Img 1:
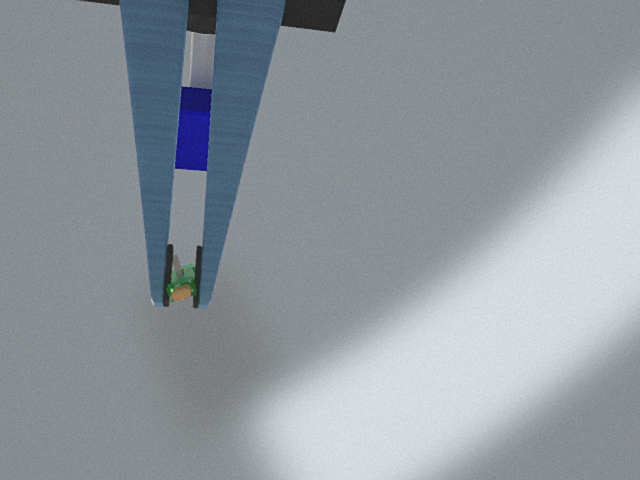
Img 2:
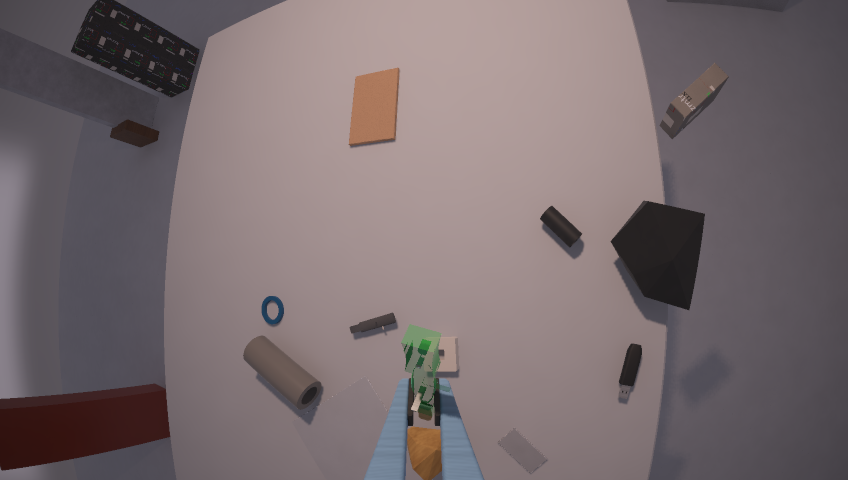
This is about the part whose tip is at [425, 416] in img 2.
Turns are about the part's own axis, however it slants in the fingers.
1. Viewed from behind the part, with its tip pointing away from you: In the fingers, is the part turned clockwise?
yes
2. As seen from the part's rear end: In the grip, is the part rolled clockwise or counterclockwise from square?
clockwise
